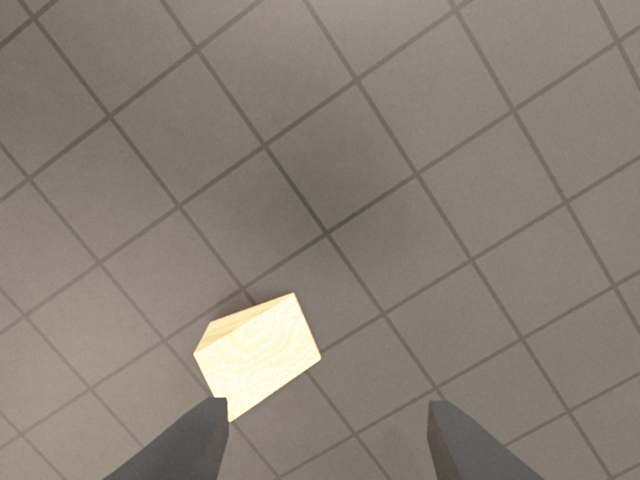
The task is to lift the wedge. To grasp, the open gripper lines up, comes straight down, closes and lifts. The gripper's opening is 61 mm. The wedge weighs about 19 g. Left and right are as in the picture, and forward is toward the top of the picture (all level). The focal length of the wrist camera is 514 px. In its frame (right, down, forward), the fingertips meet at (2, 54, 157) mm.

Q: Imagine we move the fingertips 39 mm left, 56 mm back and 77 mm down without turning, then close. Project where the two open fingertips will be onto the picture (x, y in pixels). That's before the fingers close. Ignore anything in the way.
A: (184, 419) and (311, 421)

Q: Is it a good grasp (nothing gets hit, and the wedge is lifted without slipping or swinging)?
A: No
